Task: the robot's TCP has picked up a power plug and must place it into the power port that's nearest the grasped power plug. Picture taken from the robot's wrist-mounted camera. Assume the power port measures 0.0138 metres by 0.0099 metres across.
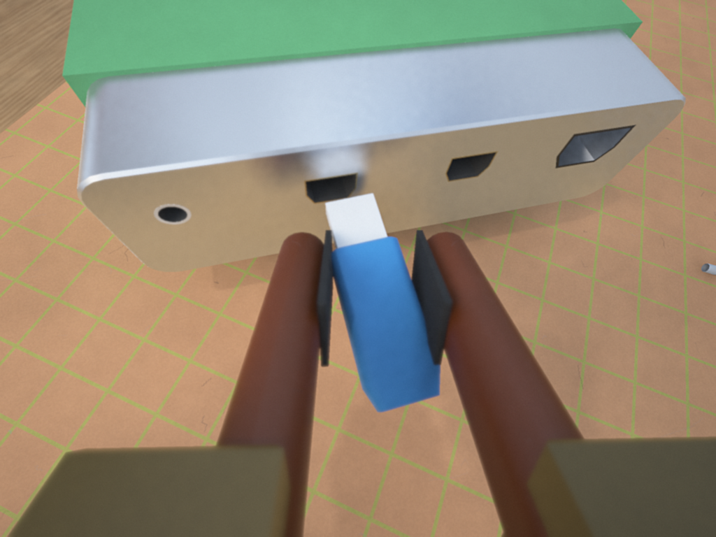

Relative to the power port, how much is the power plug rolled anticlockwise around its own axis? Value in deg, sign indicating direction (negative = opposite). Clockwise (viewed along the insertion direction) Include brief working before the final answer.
Across its tip, its midline runs from [325, 211] to [371, 201]
Matched to the power port, that would run from [325, 210] to [371, 202]
So it's rolled about 2° anticlockwise
Final answer: 2
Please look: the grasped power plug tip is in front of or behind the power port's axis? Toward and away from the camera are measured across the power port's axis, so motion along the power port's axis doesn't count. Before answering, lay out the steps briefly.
Tip at [348, 206], power port at [331, 189]
Gap along the axis ≈ 3.6 mm
Pushed straight in, it lands at [345, 196]
Its miss has a component of 11.1 px away from the viewer
Scale that way ≈ 2.18 px/mm
Offset = 11.1 / 2.18 = 5.1 mm
Final answer: Behind
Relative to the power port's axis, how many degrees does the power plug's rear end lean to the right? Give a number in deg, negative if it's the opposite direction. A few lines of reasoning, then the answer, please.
Tip at [348, 206]
50 mm back along its center line: [401, 383]
If it were straight, that would be at [400, 382]
The difference has a component of 0.8 px to the right
At about 4.29 px/mm, that's 0.8 / 4.29 = 0.2 mm
Its rear end leans asin(0.2 / 50) = 0° that way
Final answer: 0
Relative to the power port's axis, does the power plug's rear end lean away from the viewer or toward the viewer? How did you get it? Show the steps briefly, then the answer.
Tip at [348, 206]
50 mm back along its center line: [401, 383]
If it were straight, that would be at [400, 382]
The difference has a component of 2.1 px away from the viewer
At about 0.48 px/mm, that's 2.1 / 0.48 = 4.4 mm
Its rear end leans asin(4.4 / 50) = 5° that way, so its tip points toward the viewer
Final answer: Away
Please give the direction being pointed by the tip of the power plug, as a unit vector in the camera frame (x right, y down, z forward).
[-0.26, -0.90, 0.34]
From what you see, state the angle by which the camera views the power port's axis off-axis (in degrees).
52
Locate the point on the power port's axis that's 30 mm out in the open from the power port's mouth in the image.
[358, 286]
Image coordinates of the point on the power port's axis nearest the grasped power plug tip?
[334, 199]
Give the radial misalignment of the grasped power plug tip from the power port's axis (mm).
6.1
